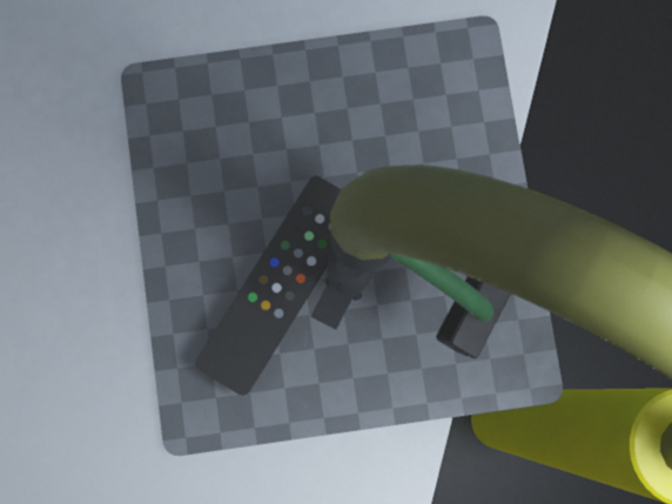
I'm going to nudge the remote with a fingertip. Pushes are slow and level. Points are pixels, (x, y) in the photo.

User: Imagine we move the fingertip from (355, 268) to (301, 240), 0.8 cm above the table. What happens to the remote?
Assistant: It slides, and turns counterclockwise by about 20° (seen from above).

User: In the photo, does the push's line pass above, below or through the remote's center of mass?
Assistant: Above it

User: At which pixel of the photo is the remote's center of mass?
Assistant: (279, 284)
